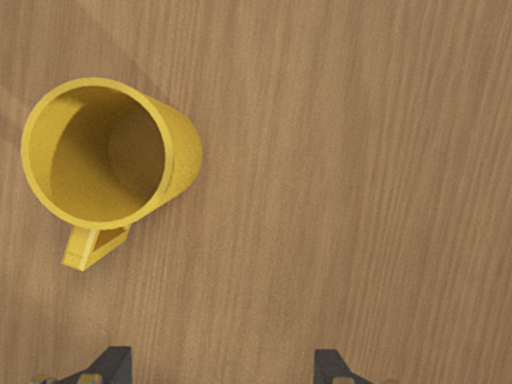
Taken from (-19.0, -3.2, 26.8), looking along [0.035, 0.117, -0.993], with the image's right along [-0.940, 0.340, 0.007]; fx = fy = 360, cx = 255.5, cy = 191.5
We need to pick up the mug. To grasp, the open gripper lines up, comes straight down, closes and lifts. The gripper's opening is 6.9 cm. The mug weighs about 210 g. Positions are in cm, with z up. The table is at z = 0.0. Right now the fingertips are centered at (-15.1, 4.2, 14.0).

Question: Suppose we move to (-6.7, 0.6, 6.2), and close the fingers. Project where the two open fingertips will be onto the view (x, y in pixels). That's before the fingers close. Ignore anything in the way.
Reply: (20, 279) and (137, 281)

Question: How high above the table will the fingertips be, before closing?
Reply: 6.2 cm

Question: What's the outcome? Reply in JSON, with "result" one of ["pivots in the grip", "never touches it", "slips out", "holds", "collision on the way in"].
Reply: {"result": "never touches it"}

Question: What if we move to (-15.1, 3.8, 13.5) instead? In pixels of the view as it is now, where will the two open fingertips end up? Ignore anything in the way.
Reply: (132, 350) and (308, 352)

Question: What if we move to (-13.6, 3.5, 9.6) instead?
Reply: (128, 309) and (266, 311)
